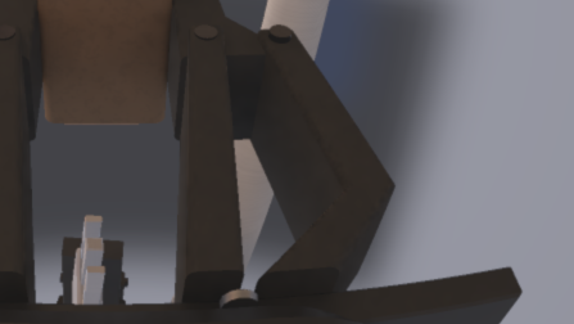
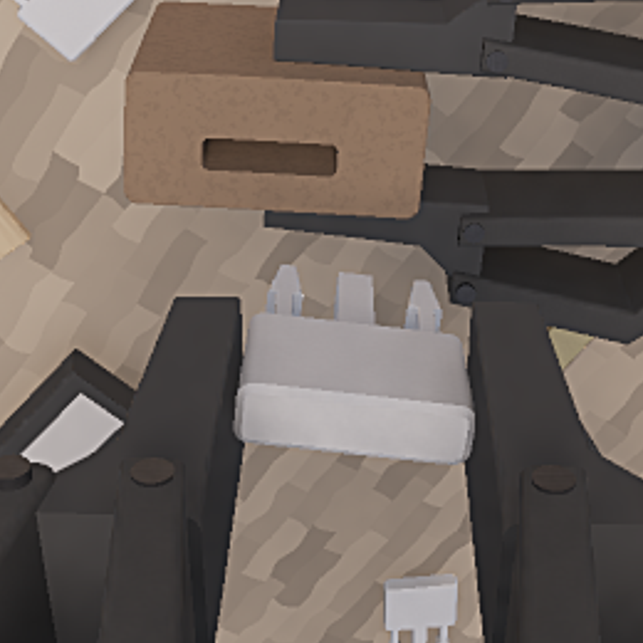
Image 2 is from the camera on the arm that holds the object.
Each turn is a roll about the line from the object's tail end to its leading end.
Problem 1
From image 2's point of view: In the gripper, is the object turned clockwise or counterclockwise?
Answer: Clockwise

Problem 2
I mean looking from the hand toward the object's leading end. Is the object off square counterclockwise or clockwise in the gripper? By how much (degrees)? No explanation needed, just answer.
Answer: Clockwise, 6°

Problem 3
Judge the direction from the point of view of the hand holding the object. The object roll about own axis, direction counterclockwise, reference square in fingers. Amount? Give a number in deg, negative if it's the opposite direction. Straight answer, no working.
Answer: -6

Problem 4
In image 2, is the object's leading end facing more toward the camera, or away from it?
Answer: Away

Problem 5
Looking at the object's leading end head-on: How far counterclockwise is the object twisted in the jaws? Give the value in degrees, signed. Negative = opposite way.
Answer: 6
